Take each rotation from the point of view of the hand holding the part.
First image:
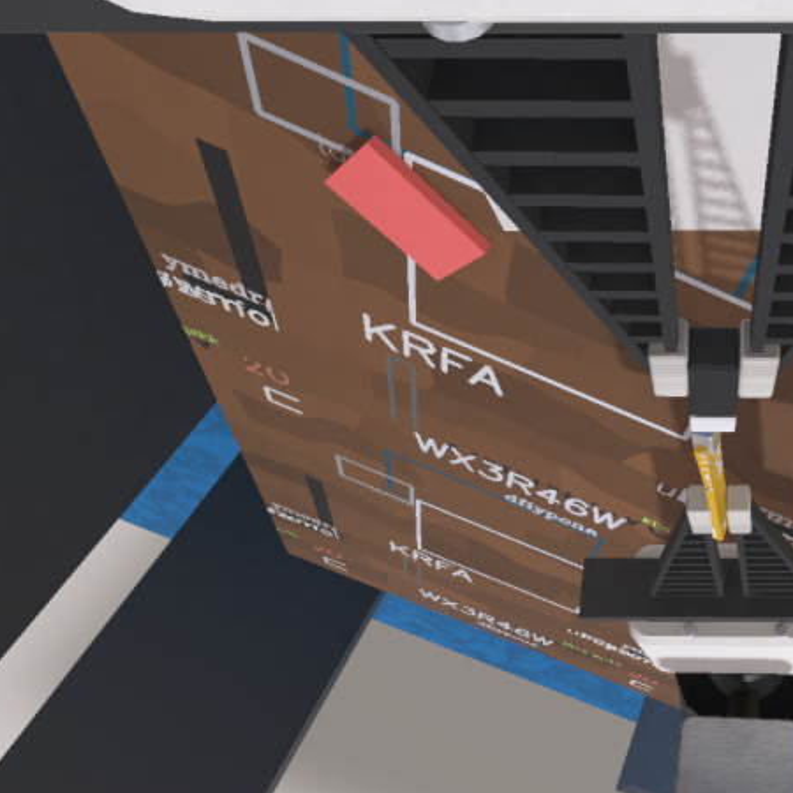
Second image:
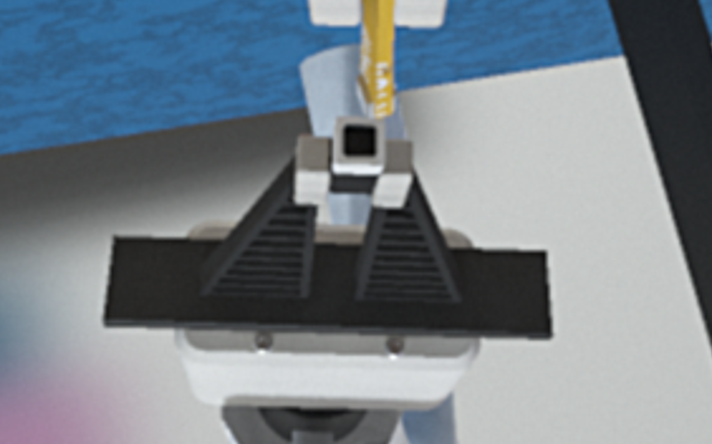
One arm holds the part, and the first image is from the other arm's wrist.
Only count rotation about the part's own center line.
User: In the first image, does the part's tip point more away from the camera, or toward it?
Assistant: toward
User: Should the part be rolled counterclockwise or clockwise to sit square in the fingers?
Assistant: clockwise
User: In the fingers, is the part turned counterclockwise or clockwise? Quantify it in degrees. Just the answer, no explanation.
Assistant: counterclockwise, 19°
